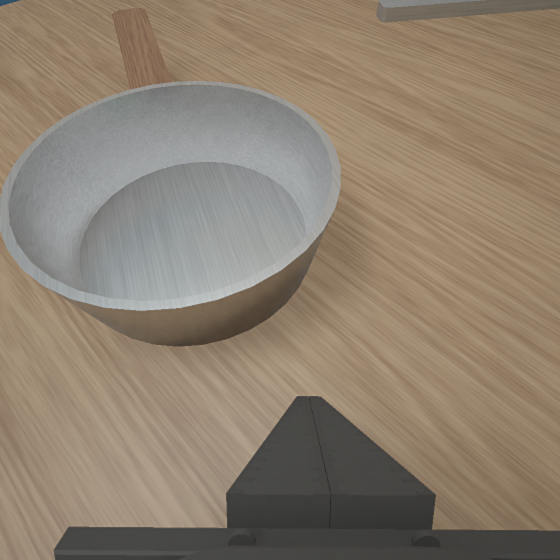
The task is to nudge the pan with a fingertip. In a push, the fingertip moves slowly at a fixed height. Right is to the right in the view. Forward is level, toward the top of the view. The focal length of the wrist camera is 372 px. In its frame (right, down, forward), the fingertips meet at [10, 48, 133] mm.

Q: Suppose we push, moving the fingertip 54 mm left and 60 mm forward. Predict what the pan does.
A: It slides, and turns clockwise by about 15° (seen from above).

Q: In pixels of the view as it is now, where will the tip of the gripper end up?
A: [181, 275]

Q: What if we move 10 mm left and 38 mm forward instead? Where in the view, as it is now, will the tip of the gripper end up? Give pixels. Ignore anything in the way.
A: [279, 320]

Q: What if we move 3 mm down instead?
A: [307, 416]
